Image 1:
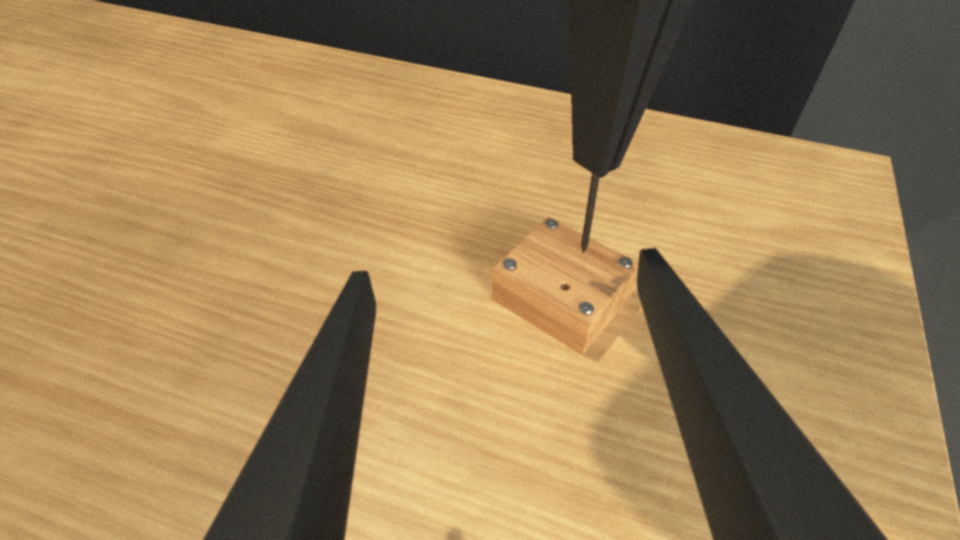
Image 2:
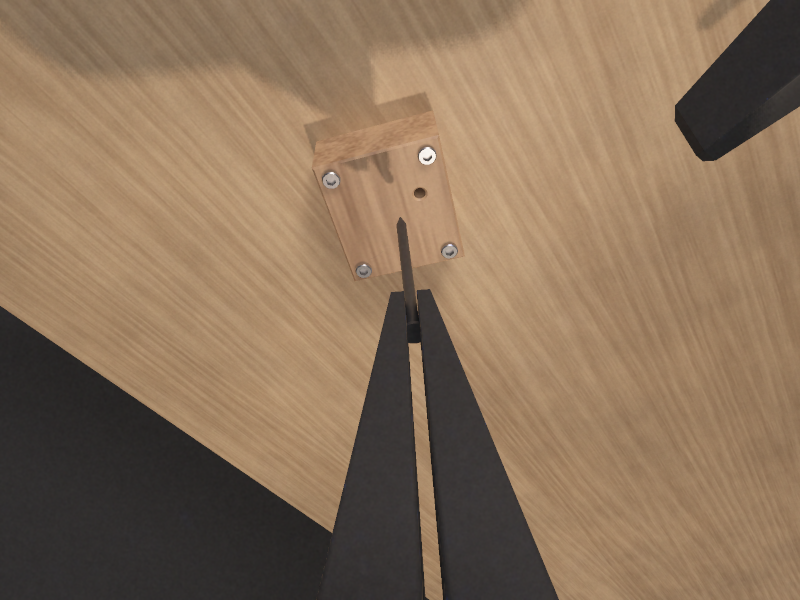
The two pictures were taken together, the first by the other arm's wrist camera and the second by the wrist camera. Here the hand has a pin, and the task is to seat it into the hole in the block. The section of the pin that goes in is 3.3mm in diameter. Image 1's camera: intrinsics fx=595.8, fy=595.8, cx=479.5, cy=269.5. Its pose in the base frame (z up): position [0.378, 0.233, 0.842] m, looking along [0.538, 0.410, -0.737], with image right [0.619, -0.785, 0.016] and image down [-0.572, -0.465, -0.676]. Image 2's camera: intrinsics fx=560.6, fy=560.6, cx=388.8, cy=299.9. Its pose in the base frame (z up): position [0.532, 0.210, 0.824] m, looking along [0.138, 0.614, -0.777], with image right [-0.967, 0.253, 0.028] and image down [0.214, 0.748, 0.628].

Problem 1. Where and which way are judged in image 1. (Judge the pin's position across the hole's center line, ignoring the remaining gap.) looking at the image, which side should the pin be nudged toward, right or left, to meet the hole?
left
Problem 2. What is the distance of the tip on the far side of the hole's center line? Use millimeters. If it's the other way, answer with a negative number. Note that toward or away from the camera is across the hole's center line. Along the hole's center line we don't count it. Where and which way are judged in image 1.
6
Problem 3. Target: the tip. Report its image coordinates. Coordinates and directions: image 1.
(583, 253)
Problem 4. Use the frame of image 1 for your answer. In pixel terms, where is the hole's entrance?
(565, 285)
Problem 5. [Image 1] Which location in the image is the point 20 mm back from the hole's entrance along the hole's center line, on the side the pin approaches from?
(570, 255)
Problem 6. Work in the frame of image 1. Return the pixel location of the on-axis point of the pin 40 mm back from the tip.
(594, 180)
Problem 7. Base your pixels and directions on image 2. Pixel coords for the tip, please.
(400, 217)
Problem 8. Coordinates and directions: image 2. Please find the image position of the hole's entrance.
(419, 194)
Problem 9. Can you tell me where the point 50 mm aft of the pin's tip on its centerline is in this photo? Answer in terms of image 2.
(412, 314)
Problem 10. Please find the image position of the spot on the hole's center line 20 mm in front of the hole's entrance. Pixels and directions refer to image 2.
(424, 222)
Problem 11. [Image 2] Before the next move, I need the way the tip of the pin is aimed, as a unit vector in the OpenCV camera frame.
[-0.05, -0.64, 0.76]
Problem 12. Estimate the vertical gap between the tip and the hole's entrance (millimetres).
17 mm
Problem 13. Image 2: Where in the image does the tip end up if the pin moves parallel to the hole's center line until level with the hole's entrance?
(398, 194)
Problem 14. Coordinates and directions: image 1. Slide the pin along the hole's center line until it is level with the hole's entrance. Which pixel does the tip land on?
(578, 278)
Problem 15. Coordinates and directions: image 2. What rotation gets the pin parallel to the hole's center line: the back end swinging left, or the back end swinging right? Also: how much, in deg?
Left, 1°
